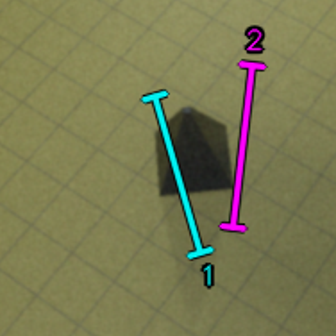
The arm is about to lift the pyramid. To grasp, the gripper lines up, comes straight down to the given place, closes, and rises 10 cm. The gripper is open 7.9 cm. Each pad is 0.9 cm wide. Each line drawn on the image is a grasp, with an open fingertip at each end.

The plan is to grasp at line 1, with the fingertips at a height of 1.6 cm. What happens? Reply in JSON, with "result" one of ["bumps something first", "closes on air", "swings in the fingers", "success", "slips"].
{"result": "success"}
